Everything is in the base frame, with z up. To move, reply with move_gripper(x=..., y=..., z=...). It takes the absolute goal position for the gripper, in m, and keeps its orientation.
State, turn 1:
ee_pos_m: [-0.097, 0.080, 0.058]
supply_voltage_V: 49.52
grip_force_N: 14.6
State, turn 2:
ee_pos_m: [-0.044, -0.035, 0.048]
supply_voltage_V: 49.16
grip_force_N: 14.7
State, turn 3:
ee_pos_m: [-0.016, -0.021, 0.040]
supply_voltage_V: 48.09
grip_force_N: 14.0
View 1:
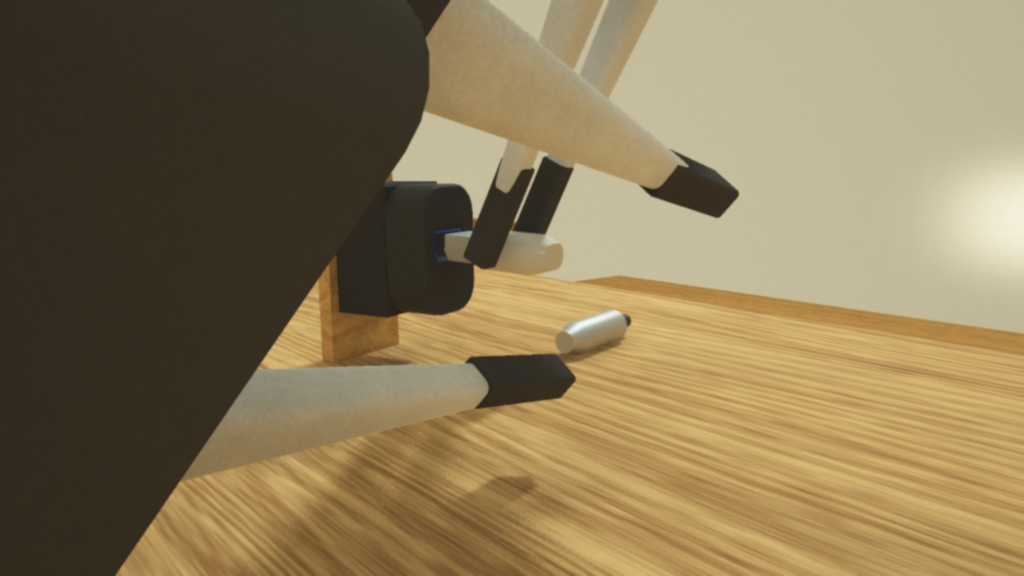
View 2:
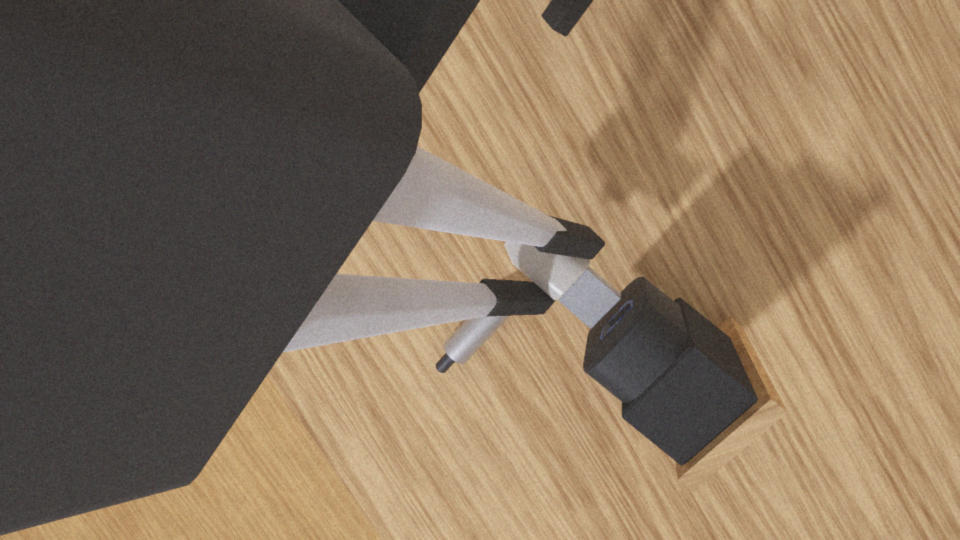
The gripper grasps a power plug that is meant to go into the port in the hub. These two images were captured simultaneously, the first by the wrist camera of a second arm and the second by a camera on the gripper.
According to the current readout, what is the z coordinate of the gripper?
0.040 m
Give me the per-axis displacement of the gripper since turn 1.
[0.081, -0.101, -0.018]
